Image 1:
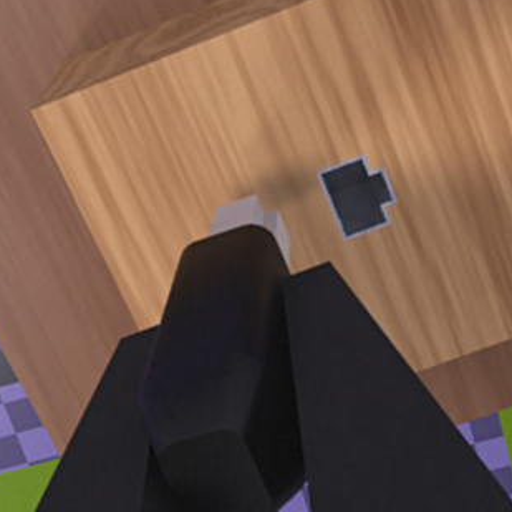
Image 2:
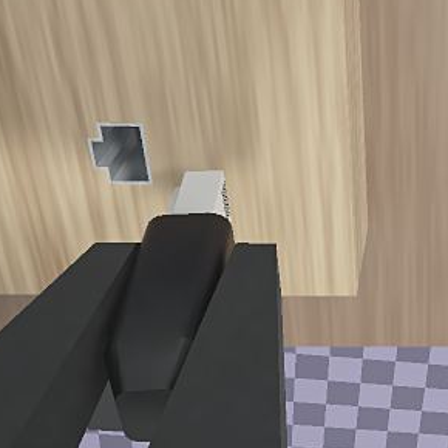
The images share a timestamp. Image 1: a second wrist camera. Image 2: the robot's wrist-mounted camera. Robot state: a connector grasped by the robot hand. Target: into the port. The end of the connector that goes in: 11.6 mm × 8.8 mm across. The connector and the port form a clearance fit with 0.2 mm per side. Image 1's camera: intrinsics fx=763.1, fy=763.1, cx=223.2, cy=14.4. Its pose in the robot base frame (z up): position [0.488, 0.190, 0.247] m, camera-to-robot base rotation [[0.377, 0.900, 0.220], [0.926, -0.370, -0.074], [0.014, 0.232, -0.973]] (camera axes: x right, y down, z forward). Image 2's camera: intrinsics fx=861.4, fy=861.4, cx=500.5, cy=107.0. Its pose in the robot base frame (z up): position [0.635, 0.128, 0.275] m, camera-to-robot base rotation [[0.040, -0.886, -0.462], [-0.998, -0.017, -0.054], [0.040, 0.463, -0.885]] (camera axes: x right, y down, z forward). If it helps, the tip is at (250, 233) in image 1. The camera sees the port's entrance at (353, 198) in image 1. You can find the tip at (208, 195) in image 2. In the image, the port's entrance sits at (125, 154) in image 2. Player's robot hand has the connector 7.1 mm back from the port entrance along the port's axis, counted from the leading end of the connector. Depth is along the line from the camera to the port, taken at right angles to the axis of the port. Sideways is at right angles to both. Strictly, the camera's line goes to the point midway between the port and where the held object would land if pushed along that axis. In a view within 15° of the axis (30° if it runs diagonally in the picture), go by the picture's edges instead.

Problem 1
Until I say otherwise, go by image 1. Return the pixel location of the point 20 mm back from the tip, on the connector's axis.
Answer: (240, 307)
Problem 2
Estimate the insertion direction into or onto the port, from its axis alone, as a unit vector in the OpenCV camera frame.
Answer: [-0.01, -0.23, 0.97]
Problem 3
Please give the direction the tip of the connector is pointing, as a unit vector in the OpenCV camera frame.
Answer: [0.10, -0.19, 0.98]
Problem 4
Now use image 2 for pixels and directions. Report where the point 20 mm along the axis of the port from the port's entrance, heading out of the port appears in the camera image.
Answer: (83, 215)
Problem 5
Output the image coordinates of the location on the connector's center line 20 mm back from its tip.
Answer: (189, 270)
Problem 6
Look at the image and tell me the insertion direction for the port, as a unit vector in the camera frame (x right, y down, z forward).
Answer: [-0.04, -0.46, 0.89]
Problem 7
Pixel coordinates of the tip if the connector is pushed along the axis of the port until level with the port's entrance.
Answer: (218, 175)
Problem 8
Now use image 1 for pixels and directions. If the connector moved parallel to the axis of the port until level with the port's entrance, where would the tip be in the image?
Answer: (248, 211)
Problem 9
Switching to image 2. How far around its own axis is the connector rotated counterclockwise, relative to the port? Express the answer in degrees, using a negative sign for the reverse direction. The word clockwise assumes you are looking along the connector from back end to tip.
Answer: 0
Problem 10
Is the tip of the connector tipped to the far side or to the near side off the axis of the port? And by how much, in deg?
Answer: 1 deg to the near side
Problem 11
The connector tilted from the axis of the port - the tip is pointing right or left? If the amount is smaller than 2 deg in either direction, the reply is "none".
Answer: left
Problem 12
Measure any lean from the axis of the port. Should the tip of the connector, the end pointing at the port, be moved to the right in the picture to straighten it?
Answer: Yes
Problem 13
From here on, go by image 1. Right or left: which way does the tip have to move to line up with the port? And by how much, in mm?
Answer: 17 mm right
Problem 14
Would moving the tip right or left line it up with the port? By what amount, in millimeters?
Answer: 17 mm right
